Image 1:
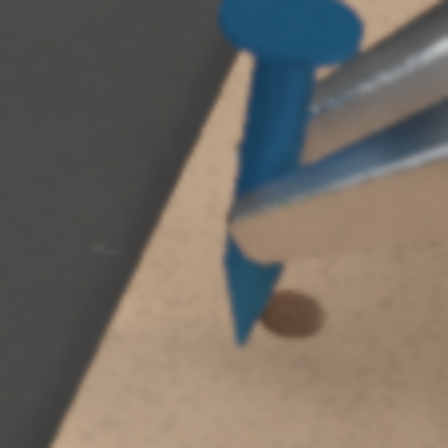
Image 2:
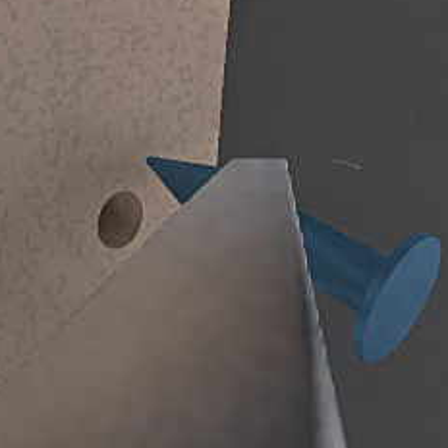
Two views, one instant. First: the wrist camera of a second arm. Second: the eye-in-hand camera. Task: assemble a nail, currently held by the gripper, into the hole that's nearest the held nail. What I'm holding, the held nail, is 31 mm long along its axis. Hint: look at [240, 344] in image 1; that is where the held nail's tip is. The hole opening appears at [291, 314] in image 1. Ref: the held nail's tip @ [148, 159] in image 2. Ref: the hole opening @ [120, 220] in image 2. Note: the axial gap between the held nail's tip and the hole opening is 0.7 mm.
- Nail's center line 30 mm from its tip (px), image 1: [290, 33]
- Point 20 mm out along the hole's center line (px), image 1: [316, 136]
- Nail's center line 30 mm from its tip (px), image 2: [390, 294]
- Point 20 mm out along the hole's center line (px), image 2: [270, 280]
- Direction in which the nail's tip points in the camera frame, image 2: [-0.81, -0.39, 0.44]
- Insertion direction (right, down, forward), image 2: [-0.83, -0.23, 0.50]
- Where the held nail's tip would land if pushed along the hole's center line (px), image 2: [143, 158]
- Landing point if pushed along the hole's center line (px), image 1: [239, 351]
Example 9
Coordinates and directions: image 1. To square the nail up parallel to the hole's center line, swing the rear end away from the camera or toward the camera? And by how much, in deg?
Toward, 9.7 degrees
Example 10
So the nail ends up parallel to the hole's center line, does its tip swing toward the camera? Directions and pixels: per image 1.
No
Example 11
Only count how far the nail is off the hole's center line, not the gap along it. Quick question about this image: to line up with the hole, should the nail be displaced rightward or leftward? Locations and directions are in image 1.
It should be displaced rightward.
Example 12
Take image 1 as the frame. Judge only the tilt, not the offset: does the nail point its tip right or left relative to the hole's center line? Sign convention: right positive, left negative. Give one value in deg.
-1.6
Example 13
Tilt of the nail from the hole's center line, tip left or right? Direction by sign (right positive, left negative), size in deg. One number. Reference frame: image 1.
-1.6
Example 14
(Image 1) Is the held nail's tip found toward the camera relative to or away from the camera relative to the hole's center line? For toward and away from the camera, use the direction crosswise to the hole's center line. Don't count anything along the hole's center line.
Toward
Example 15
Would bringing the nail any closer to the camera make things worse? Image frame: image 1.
Yes
